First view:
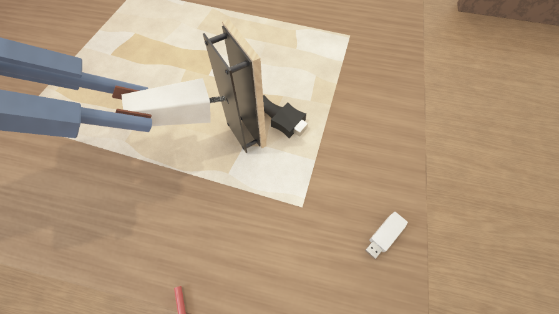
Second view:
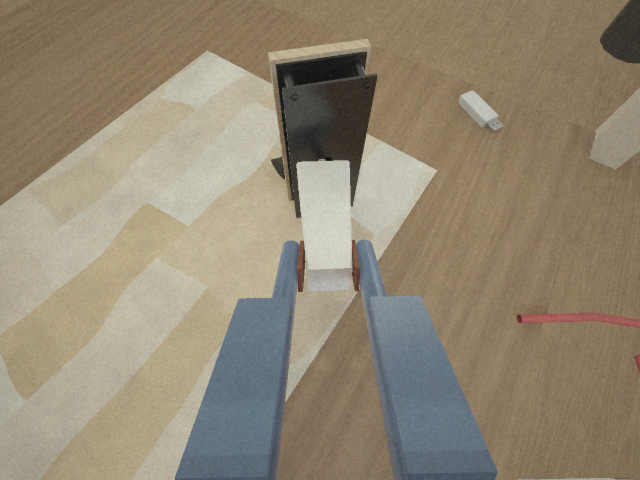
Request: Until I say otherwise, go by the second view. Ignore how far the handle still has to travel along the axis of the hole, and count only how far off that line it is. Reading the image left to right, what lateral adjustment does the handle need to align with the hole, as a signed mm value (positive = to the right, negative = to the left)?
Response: +4 mm
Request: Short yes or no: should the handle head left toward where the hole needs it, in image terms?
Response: No
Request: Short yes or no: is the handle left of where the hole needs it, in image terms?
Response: Yes
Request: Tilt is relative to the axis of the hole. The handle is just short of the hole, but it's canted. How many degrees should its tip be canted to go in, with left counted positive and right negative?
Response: +8.9°
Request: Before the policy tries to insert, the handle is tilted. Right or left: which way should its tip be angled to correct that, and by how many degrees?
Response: Left, 8.9 degrees
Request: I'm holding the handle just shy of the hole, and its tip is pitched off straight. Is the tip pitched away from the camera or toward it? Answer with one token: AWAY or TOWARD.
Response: AWAY
